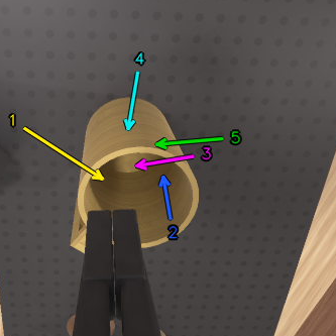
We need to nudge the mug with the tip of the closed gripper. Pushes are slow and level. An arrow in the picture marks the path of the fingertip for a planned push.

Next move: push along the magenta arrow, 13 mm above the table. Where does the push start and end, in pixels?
From (192, 156) to (136, 165)

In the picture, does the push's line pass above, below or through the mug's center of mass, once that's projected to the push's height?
Below it

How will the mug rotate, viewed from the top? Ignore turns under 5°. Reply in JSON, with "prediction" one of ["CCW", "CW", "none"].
{"prediction": "CW"}
